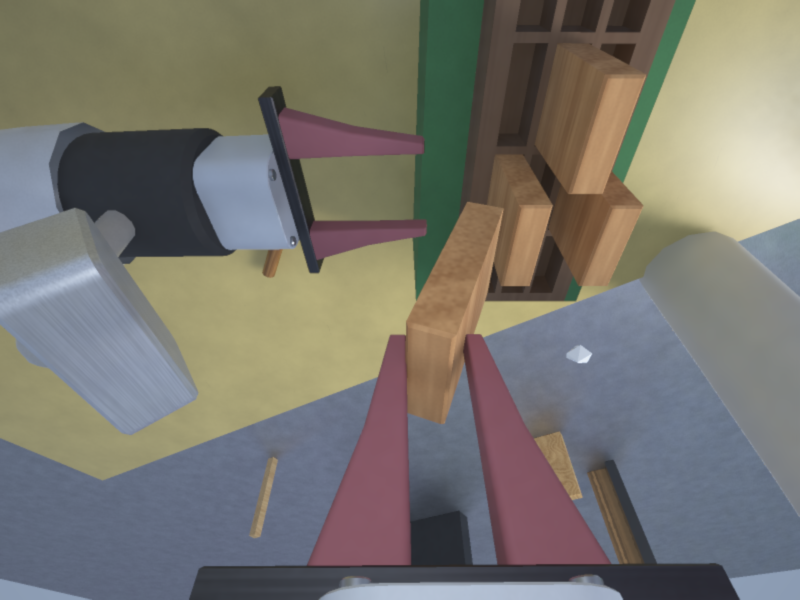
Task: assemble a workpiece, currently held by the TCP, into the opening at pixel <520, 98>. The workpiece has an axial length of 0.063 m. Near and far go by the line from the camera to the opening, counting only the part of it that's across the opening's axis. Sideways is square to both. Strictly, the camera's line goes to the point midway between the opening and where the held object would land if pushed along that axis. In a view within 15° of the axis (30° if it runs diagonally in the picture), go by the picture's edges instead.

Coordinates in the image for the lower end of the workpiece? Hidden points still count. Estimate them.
[478, 250]
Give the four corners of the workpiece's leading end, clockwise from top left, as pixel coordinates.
[470, 203], [501, 208], [485, 290], [459, 284]
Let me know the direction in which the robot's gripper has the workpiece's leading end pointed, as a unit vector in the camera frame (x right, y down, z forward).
[0.35, -0.63, 0.69]
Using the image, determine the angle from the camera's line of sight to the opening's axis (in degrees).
21°
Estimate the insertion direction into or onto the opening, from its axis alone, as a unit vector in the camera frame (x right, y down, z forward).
[-0.01, -0.66, 0.75]
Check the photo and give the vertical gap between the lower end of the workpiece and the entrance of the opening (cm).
5.53 cm
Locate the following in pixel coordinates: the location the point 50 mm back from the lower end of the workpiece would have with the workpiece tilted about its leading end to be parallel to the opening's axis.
[505, 352]
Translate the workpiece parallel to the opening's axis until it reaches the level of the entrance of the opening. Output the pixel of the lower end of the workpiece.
[460, 183]
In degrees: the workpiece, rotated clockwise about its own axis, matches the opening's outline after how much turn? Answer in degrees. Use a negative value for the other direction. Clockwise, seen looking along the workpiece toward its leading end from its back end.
0
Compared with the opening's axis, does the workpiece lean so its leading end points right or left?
right
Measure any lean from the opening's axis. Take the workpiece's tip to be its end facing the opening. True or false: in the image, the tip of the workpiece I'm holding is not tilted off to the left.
True
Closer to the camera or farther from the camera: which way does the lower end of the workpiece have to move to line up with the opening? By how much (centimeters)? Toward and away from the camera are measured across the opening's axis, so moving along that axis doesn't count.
closer, 2.14 cm
